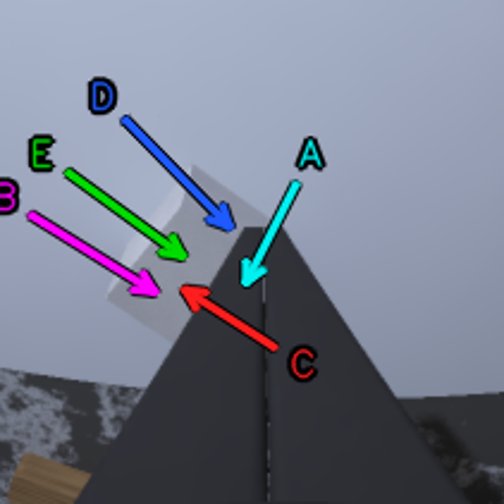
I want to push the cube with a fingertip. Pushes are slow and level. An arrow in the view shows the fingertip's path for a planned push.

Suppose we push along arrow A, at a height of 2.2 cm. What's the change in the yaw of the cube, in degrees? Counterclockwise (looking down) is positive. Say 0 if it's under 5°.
-49
